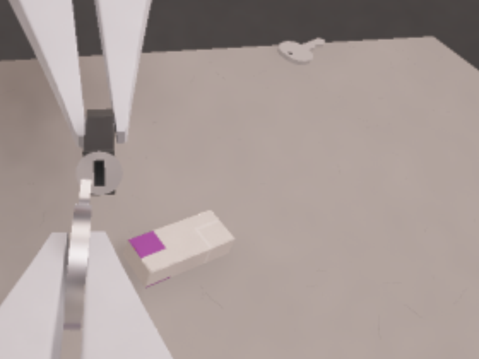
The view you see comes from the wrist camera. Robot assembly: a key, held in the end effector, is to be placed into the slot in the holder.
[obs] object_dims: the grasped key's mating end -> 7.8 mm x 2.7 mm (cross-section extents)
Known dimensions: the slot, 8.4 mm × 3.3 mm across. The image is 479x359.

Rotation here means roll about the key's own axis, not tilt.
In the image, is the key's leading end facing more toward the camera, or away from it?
Away
